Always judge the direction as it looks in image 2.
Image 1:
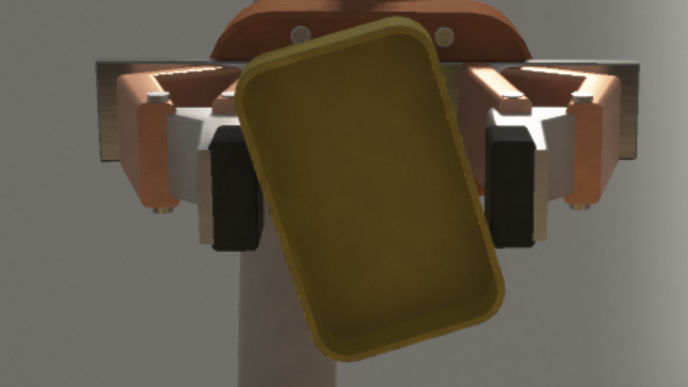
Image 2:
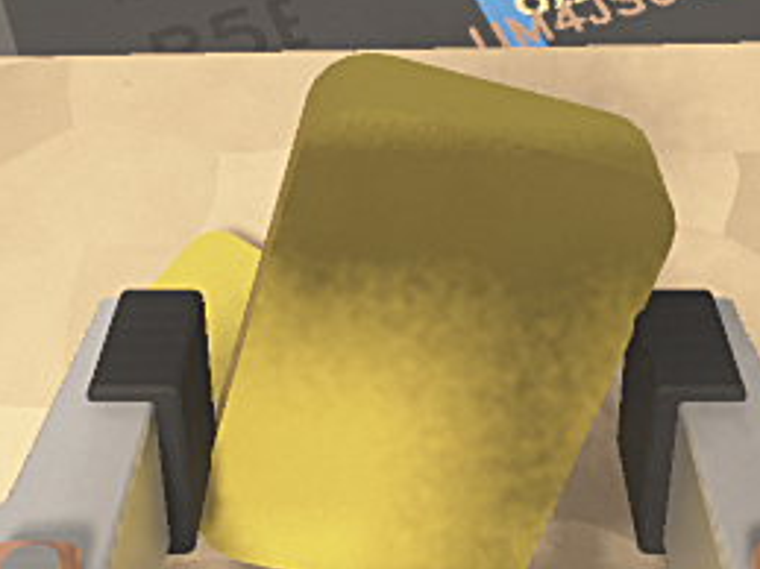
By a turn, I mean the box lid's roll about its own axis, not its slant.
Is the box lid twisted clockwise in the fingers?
yes
